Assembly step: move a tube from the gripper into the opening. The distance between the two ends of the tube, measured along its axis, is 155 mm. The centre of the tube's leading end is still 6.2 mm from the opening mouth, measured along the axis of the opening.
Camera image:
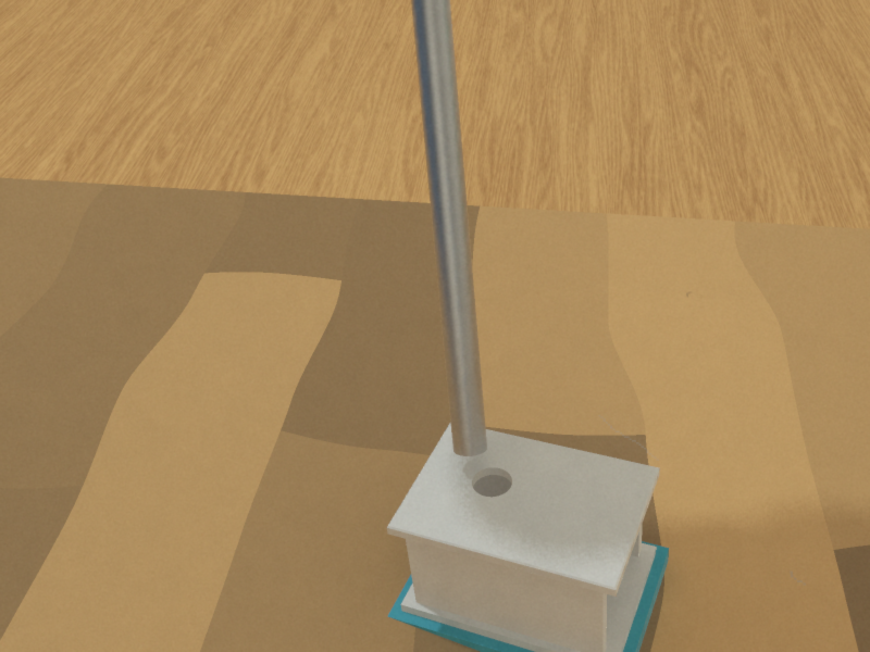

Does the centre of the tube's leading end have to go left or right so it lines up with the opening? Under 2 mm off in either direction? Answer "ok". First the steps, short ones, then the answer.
Tip at (470, 449), opening at (492, 482)
Gap along the axis ≈ 6.2 mm
Pushed straight in, it lands at (472, 466)
Its miss has a component of 18.3 px left
Scale that way ≈ 3.92 px/mm
Offset = 18.3 / 3.92 = 4.7 mm
So: Right
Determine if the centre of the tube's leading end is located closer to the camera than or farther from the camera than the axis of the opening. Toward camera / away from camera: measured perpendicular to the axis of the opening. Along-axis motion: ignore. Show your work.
Tip at (470, 449), opening at (492, 482)
Gap along the axis ≈ 6.2 mm
Pushed straight in, it lands at (472, 466)
Its miss has a component of 17.1 px farther from the camera
Scale that way ≈ 2.8 px/mm
Offset = 17.1 / 2.8 = 6.1 mm
So: Farther
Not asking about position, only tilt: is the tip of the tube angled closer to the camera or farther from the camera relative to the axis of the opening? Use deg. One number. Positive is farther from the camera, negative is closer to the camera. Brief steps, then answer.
If it were straight, the tube would be seen about 46° from end-on
It's seen about 66° from end-on
Its tail end leans 66 - 46 = 20° farther from the camera, so its tip points closer to the camera
So: -20
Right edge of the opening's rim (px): (512, 480)
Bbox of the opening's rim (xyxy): [471, 467, 512, 496]
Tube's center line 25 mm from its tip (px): (462, 356)
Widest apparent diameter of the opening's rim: 41 px
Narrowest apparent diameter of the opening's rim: 29 px
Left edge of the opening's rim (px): (471, 483)
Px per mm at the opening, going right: 4.0
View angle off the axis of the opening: 44°
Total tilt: 19°
